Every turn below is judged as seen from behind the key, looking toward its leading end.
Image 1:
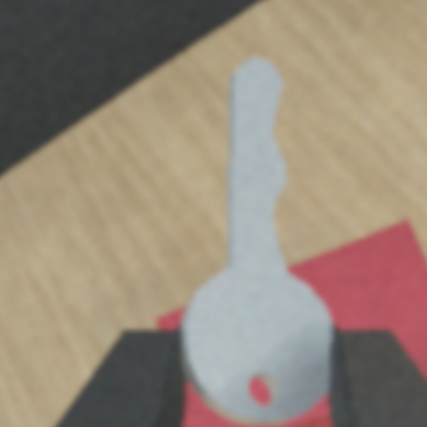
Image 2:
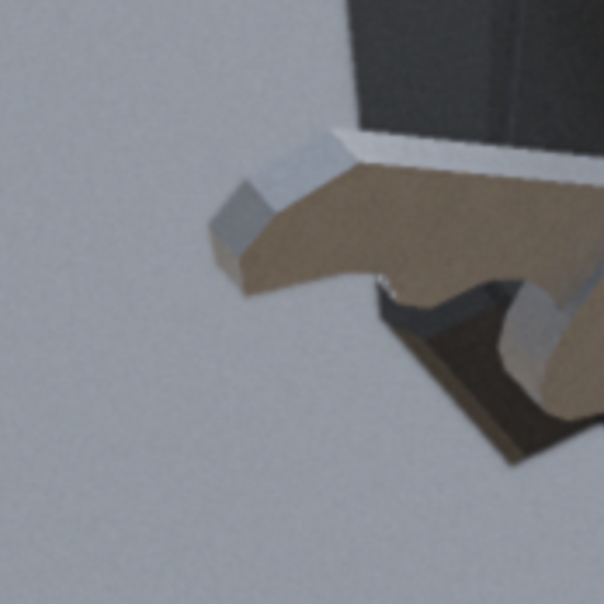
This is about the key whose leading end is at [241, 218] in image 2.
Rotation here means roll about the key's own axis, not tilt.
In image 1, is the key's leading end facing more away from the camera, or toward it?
away

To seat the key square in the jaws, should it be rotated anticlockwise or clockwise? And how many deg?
anticlockwise, 22°
